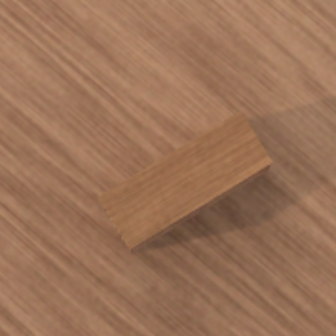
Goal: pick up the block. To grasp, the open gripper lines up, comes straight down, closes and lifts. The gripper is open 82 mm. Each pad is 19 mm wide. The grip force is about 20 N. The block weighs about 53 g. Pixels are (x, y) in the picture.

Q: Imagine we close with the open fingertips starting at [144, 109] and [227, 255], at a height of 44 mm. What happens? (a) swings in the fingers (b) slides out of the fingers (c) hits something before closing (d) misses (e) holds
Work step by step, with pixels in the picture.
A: Way in: clear.
Between the pads: nothing. They close 8 mm short of it.
Answer: d
